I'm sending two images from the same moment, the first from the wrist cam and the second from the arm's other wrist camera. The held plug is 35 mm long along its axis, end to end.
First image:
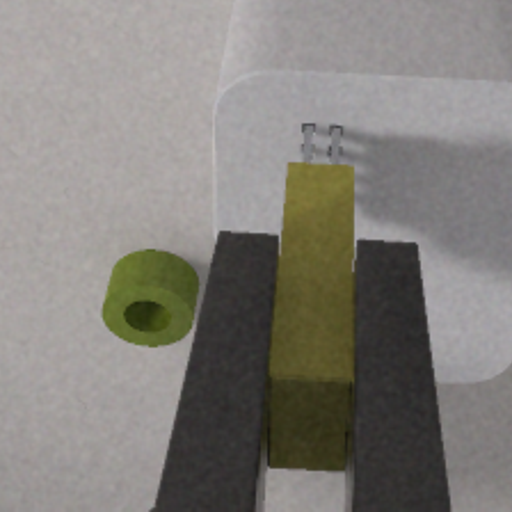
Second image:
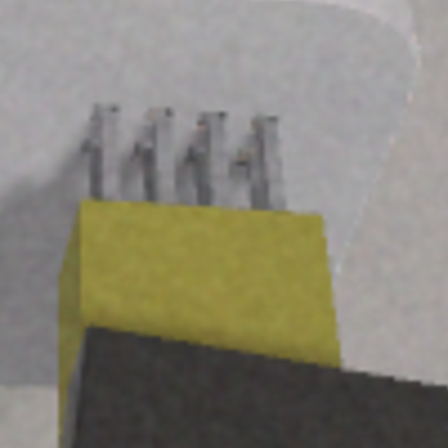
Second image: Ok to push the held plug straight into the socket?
Yes. It's lined up and straight, so guide it straight in.
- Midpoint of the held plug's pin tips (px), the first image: [320, 160]
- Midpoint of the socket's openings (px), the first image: [320, 160]
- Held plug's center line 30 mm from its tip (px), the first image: [310, 381]
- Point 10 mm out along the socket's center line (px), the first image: [317, 222]
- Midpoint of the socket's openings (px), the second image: [179, 136]
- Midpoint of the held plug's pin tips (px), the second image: [182, 139]
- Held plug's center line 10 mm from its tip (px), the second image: [191, 277]
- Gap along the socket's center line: 0.2 mm
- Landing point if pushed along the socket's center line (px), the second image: [182, 136]
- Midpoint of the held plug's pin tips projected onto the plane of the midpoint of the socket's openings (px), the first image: [320, 158]
